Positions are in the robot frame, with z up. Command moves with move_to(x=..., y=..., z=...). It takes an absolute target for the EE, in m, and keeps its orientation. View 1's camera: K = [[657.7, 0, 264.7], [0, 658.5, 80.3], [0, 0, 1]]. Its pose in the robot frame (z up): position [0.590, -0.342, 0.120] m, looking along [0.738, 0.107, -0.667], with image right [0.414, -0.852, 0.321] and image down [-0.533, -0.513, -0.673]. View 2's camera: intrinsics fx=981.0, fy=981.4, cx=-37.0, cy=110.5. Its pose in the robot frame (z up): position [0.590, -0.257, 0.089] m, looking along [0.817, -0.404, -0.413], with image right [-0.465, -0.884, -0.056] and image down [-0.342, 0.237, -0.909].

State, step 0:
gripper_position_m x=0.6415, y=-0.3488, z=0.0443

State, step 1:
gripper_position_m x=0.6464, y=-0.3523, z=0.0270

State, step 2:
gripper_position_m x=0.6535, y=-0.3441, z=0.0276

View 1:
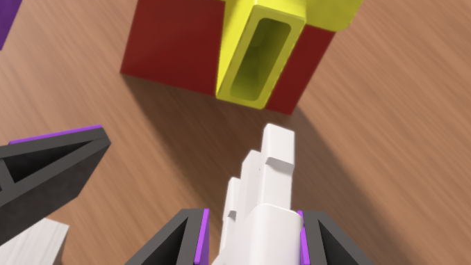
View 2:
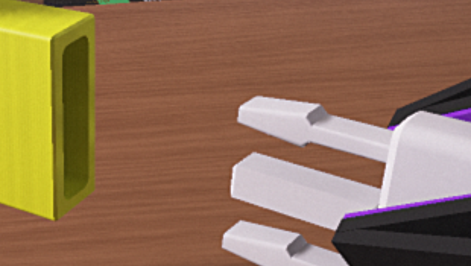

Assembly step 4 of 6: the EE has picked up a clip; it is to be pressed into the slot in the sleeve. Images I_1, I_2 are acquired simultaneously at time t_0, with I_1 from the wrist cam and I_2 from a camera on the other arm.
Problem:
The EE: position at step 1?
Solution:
x=0.6464, y=-0.3523, z=0.0270
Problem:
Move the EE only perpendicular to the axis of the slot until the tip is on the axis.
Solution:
move_to(x=0.6527, y=-0.3424, z=0.0303)
